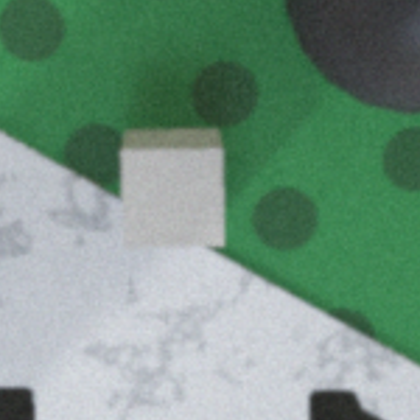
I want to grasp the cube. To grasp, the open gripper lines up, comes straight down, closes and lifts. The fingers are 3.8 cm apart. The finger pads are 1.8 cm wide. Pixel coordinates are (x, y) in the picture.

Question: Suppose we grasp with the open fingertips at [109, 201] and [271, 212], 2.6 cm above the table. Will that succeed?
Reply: No
